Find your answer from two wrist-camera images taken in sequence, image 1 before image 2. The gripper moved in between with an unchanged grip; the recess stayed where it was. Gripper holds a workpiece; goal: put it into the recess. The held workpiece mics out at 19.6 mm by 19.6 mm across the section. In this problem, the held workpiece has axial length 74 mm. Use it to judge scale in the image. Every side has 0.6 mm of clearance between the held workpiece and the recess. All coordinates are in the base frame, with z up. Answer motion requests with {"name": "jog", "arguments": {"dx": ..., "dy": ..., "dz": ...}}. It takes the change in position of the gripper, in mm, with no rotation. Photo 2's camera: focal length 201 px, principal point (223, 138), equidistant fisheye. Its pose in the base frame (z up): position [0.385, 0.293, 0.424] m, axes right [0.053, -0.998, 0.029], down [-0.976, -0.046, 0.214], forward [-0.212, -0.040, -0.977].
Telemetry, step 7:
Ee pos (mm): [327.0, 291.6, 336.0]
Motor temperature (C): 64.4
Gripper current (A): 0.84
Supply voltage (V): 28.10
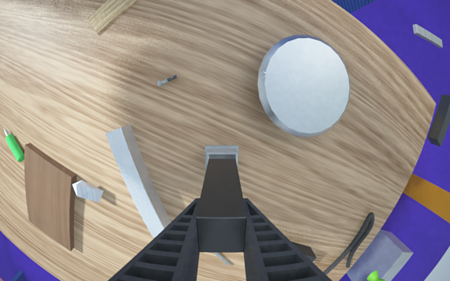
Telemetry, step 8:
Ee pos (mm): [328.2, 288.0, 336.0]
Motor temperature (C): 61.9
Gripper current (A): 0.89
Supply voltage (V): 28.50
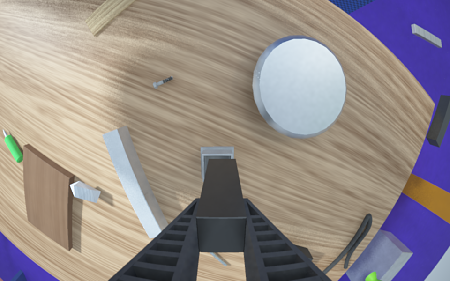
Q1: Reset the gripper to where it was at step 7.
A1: {"name": "jog", "arguments": {"dx": -1.2, "dy": 3.6, "dz": 0.0}}

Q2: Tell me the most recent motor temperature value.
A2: 61.9 C

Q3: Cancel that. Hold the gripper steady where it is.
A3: {"name": "jog", "arguments": {"dx": 0.0, "dy": 0.0, "dz": 0.0}}
